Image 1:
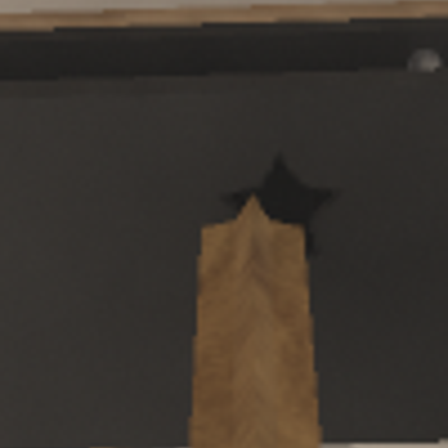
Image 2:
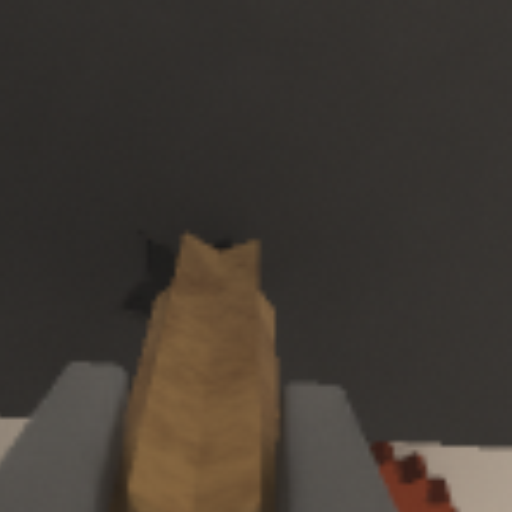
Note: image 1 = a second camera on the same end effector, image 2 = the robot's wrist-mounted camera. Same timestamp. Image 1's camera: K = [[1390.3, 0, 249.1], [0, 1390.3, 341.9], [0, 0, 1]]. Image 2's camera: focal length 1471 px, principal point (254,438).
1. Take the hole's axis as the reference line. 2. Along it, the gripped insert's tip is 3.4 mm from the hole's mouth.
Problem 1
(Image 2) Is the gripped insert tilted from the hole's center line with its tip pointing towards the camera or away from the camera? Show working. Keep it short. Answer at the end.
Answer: If it were straight, the gripped insert would be seen about 18° from end-on
It's seen about 14° from end-on
Its tail end leans 18 - 14 = 4° towards the camera, so its tip points away from the camera
So: away

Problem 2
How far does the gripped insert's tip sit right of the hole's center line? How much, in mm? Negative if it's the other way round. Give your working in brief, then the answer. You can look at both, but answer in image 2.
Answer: Tip at (216,283), hole at (182,294)
Gap along the axis ≈ 3.4 mm
Pushed straight in, it lands at (217,275)
Its miss has a component of 33.0 px right
Scale that way ≈ 8.51 px/mm
Offset = 33.0 / 8.51 = 3.9 mm
So: 3.9
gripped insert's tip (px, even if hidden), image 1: (252,240)
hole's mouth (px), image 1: (281,211)
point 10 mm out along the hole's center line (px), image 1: (282,241)
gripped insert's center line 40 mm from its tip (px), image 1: (254,403)
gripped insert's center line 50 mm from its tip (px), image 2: (201,428)
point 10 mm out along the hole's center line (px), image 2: (177,321)
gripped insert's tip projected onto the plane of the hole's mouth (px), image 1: (252,230)
